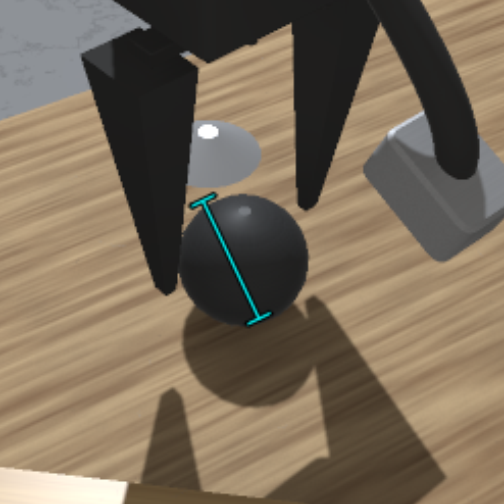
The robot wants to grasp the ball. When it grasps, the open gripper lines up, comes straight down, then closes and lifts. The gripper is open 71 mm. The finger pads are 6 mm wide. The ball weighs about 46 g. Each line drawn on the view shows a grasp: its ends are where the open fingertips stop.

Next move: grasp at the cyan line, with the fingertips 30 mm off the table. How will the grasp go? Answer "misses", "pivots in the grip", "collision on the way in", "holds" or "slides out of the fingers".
holds
